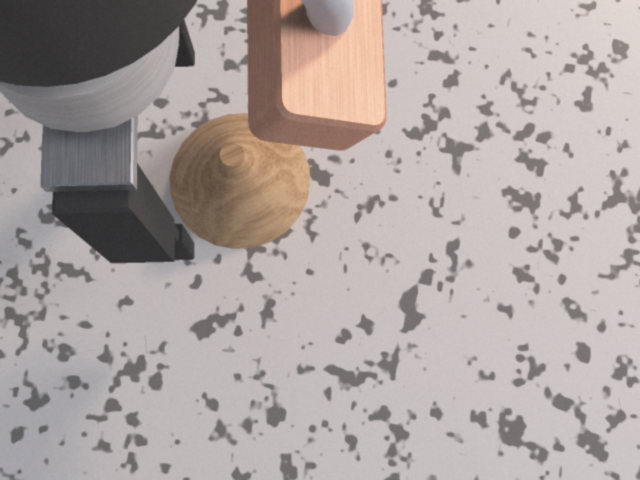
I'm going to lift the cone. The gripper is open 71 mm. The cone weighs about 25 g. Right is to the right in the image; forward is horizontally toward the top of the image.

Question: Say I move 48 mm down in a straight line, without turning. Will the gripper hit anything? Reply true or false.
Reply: true
